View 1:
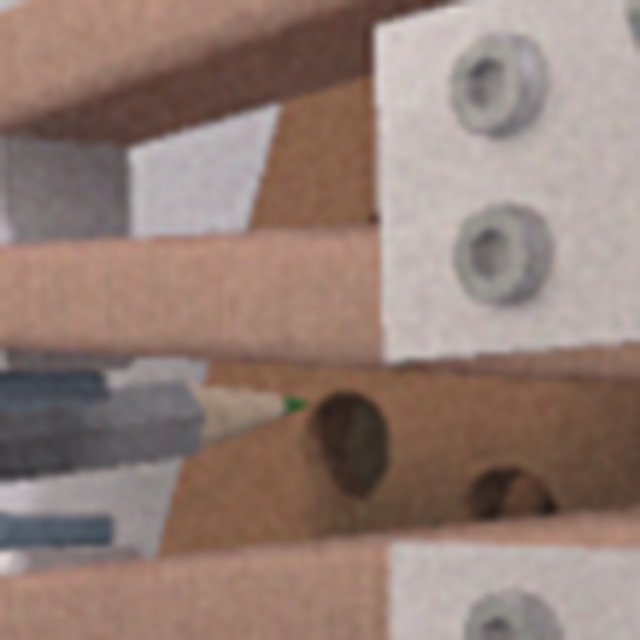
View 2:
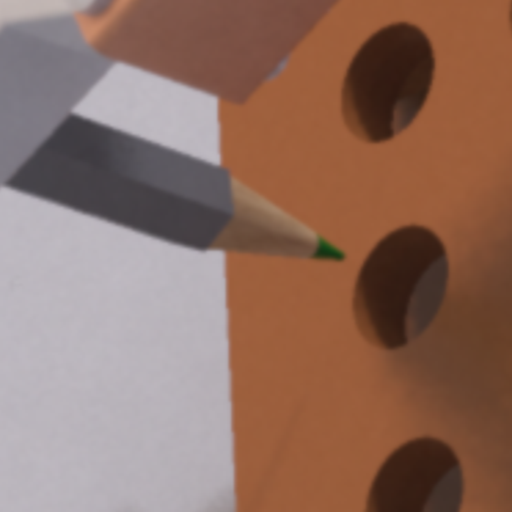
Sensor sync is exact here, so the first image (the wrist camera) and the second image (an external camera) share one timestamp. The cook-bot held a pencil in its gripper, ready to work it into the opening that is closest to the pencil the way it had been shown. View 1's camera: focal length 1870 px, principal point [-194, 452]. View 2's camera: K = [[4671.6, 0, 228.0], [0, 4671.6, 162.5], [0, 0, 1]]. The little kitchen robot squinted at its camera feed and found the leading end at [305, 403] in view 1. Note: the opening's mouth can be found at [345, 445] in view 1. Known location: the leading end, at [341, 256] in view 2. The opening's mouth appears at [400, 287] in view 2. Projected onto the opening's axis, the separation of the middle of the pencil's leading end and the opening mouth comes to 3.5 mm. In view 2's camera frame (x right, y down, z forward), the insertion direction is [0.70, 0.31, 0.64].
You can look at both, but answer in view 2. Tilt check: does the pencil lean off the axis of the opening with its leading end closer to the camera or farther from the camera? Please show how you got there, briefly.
If it were straight, the pencil would be seen about 48° from end-on
It's seen about 44° from end-on
Its back end leans 48 - 44 = 4° closer to the camera, so its leading end points farther from the camera
Answer: farther
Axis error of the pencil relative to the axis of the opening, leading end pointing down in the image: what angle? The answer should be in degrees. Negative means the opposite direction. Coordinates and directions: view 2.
-3
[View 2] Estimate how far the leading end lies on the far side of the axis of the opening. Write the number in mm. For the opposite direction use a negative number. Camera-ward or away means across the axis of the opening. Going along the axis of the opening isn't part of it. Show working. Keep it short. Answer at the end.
View 2: leading end at [341, 256], opening at [400, 287]
View 1: leading end at [305, 403], opening at [345, 445]
Let g be the gap along the axis, d the offset away from view 2's camera, and s the offset downward in view 2
s ≈ -0.5 mm
In view 2 it looks 6.0 mm out along the axis: 0.74 g + 0.68 d = 6.0
In view 1 it looks -4.6 mm across the axis (down is positive): -0.86 d + 0.51 s = -4.6
Solving: g = 3.5 mm, d = 5.1 mm
Answer: 5.1
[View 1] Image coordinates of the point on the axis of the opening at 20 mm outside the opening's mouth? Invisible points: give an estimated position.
[209, 448]
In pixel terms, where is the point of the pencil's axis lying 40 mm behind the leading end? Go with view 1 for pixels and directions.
[13, 441]
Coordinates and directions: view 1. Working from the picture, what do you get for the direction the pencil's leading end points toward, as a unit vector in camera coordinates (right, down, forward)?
[0.83, -0.10, 0.55]
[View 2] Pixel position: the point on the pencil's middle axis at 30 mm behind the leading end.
[114, 176]
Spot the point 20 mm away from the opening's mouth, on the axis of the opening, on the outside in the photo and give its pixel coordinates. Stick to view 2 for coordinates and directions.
[246, 221]
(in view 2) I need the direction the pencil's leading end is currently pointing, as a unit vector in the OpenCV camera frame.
[0.67, 0.24, 0.70]
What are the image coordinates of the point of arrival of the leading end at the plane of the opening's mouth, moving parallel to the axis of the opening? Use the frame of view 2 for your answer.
[367, 267]
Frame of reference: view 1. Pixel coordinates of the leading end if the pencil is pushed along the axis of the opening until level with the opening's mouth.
[328, 403]
